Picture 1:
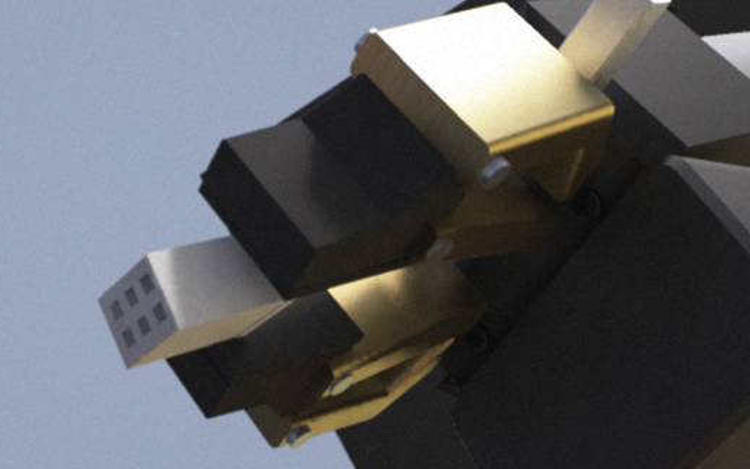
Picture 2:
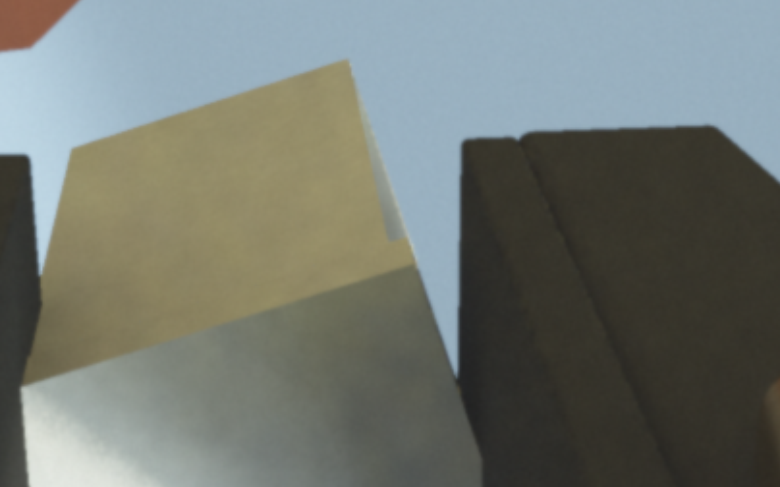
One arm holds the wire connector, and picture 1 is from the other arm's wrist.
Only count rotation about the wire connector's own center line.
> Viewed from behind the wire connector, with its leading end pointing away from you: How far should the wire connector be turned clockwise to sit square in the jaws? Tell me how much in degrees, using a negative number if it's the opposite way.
+17
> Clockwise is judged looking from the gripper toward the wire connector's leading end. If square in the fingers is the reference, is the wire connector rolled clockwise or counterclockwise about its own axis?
counterclockwise
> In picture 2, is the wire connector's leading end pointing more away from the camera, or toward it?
away
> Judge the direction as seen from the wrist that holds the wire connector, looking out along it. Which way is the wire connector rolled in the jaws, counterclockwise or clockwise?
counterclockwise
